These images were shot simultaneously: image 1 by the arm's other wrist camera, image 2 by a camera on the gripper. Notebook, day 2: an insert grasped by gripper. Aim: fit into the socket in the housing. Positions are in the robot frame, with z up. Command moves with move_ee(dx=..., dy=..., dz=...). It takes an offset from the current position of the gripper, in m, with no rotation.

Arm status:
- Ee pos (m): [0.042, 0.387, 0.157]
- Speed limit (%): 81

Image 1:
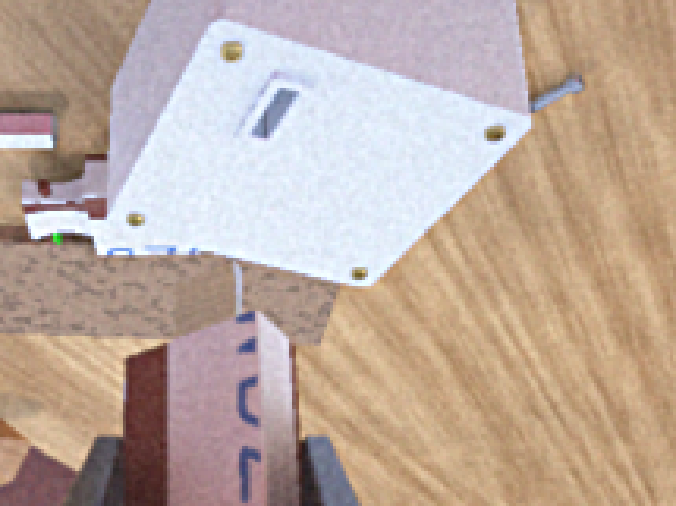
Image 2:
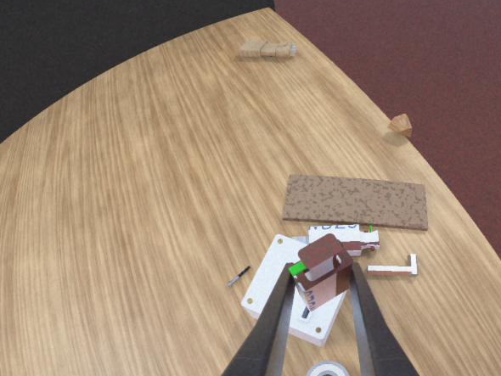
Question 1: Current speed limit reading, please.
81%
